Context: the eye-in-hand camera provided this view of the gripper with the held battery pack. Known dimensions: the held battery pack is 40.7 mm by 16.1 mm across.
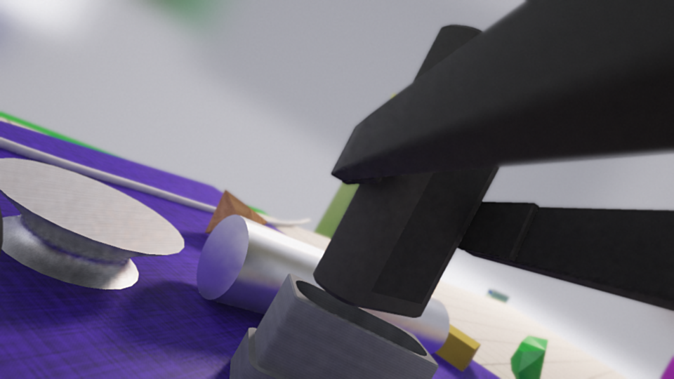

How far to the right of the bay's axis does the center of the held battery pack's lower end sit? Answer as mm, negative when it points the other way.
-1

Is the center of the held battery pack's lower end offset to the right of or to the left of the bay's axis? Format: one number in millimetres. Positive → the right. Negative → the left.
-1

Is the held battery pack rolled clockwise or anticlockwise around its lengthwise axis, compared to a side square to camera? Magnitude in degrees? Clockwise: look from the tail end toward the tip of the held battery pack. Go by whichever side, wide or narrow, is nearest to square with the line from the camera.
Clockwise, 35 deg

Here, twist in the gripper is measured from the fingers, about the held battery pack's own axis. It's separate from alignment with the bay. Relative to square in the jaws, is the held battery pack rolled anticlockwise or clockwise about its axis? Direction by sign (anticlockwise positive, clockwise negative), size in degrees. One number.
32

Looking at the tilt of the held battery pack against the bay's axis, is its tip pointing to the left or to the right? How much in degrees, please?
Right, 2 deg

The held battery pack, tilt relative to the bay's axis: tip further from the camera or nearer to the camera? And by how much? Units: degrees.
Further, 1 deg

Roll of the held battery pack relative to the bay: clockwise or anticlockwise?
Anticlockwise

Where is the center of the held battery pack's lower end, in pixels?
(368, 299)

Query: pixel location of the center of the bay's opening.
(362, 317)

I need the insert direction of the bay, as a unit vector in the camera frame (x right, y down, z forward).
[-0.50, 0.87, 0.02]

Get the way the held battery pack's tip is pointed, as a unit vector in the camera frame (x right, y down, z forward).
[-0.46, 0.89, 0.03]

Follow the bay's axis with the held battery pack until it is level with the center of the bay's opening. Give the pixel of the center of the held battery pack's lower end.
(359, 314)

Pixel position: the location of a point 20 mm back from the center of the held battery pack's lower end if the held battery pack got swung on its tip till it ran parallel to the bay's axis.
(404, 236)
